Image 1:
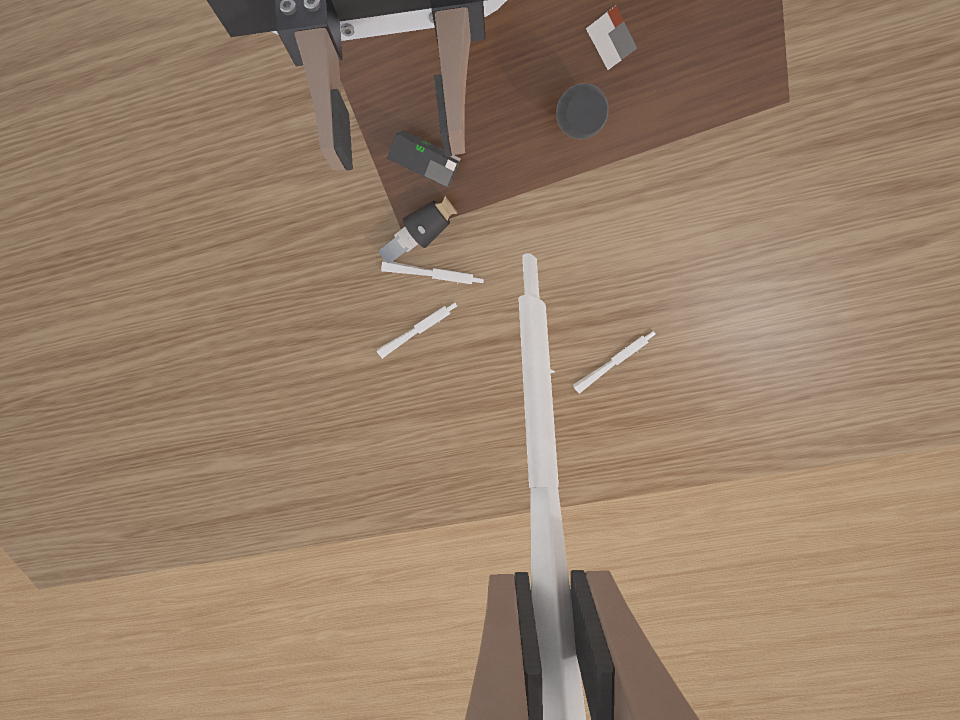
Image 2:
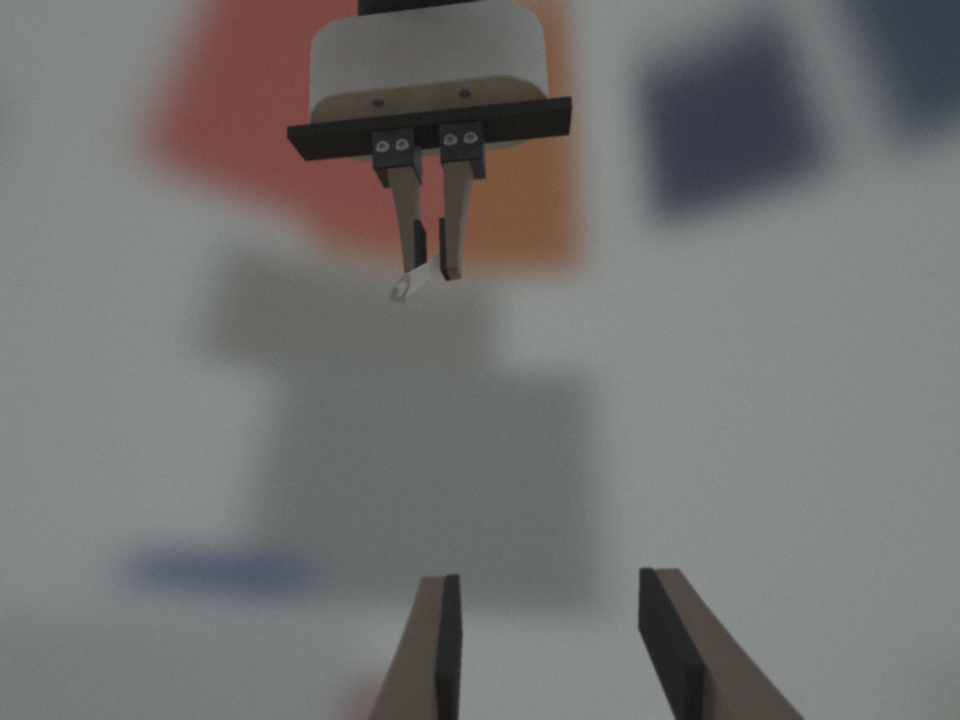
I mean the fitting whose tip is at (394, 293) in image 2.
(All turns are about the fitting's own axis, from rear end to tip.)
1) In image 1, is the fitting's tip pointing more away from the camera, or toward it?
Away
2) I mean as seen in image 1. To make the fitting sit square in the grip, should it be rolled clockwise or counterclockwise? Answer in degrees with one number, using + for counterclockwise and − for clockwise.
-31
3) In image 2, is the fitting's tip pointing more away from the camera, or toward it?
Toward
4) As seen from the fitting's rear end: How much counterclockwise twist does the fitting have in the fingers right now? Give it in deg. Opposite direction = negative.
31
